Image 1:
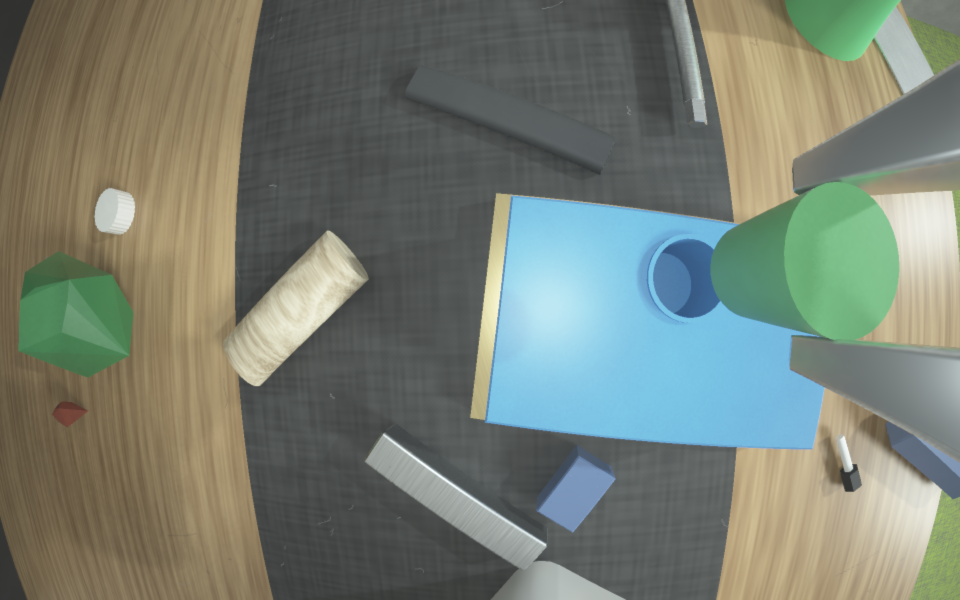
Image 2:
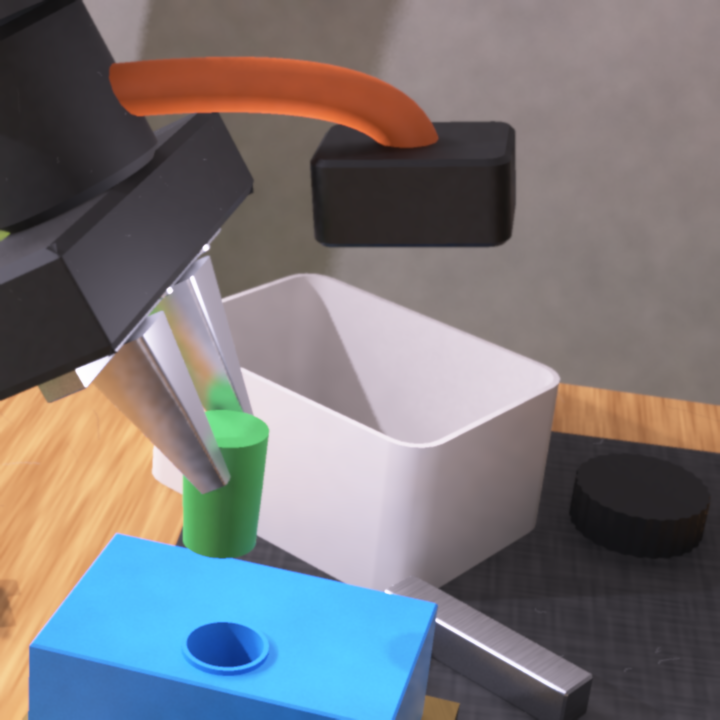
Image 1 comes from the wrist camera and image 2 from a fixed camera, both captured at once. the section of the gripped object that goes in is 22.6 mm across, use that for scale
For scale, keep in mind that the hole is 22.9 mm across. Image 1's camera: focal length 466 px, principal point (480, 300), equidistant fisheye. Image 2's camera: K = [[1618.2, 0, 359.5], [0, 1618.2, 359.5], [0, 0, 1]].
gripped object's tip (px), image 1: (752, 270)
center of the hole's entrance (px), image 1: (690, 278)
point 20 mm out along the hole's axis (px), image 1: (713, 273)
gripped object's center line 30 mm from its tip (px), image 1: (827, 262)
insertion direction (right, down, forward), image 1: [0.15, 0.02, 0.99]
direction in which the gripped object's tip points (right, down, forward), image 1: [0.13, -0.02, 0.99]
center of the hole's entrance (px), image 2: (225, 644)
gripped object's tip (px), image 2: (219, 540)
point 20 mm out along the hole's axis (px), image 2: (229, 587)
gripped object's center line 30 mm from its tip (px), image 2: (225, 446)
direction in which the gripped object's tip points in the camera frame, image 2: [-0.09, 0.92, 0.39]
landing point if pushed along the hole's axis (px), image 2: (212, 641)
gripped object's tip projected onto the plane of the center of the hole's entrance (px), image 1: (703, 279)

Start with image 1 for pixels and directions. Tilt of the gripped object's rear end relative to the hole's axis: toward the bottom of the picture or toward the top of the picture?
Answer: down

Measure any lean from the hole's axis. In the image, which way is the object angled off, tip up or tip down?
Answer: Tip up

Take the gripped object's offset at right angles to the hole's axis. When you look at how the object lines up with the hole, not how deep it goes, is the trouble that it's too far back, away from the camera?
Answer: Yes

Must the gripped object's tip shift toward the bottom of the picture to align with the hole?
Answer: no

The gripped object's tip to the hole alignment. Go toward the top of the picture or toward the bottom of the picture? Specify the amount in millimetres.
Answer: up, 1.3 mm
